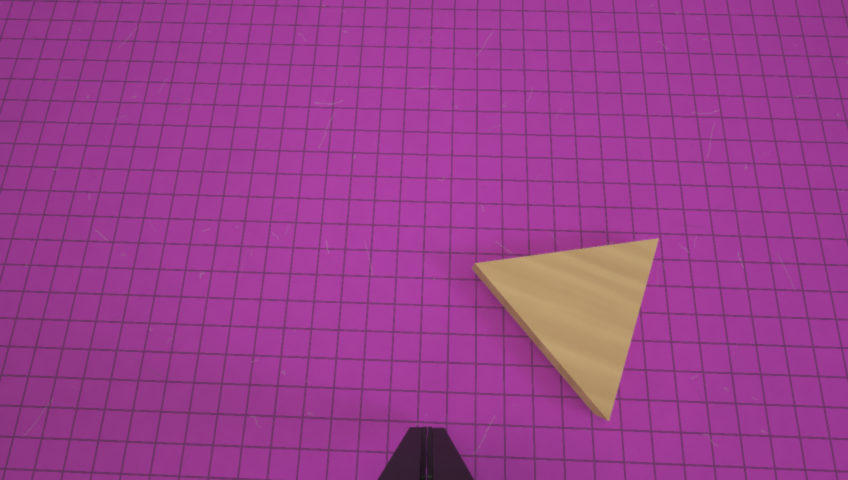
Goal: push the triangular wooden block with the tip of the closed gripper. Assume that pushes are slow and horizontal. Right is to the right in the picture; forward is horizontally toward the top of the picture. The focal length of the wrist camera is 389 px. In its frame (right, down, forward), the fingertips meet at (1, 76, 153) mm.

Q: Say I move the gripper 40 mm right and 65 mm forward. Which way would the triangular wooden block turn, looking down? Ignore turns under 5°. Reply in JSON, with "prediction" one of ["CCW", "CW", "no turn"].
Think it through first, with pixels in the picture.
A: The push goes from (427, 432) to (521, 268).
In the picture, it goes mostly up.
The center of mass is at (574, 305).
The push's line passes left of the center of mass.
Pushing up, left of the center of mass, turns it clockwise.
Answer: {"prediction": "CW"}
